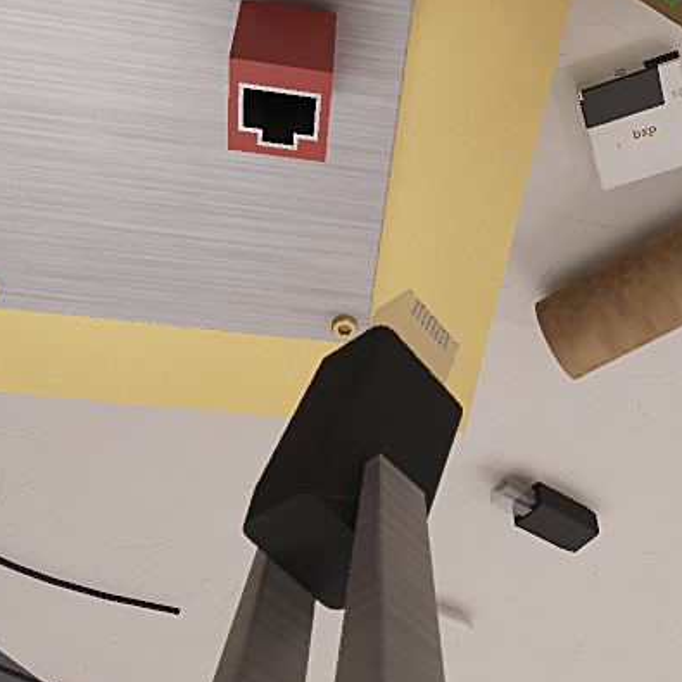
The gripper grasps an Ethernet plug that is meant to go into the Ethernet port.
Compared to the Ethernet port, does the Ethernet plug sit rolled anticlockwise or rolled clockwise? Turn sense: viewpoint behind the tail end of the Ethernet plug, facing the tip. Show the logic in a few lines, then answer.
Across its tip, its midline runs from [393, 298] to [443, 354]
Matched to the Ethernet port, that would run from [381, 316] to [455, 337]
So it's rolled about 40° clockwise
Answer: clockwise
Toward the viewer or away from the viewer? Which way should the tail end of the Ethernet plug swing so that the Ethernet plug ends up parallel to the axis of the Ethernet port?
away
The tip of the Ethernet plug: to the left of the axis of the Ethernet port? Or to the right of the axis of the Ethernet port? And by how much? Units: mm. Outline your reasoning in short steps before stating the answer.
Tip at [418, 326], Ethernet port at [279, 112]
Gap along the axis ≈ 41.7 mm
Pushed straight in, it lands at [411, 179]
Its miss has a component of 134.2 px to the right
Scale that way ≈ 5.88 px/mm
Offset = 134.2 / 5.88 = 22.8 mm
Answer: 22.8 mm right
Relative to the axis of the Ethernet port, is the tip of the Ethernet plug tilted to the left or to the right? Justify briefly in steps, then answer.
Tip at [418, 326]
30 mm back along its center line: [363, 455]
If it were straight, that would be at [425, 471]
The difference has a component of 62.8 px to the left
At about 7.78 px/mm, that's 62.8 / 7.78 = 8.1 mm
Its tail end leans asin(8.1 / 30) = 16° that way, so its tip points to the right
Answer: right
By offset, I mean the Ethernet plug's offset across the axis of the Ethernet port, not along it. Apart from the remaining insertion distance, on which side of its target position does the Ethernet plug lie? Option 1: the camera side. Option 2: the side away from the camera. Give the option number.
2
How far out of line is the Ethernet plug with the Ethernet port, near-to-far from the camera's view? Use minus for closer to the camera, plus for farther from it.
+10.6 mm
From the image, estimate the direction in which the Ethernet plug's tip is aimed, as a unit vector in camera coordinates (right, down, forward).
[0.20, -0.67, 0.71]
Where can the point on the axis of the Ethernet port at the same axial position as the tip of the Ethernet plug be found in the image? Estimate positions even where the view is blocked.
[260, 257]
